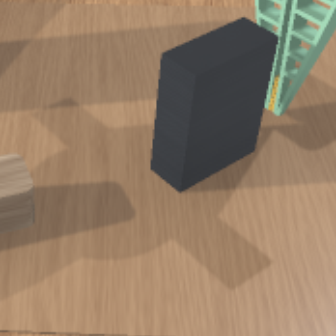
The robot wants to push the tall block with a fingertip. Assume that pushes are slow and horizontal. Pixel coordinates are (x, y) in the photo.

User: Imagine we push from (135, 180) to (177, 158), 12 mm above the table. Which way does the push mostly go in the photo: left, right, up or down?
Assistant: right

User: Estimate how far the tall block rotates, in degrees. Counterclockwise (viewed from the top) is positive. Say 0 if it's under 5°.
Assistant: 0
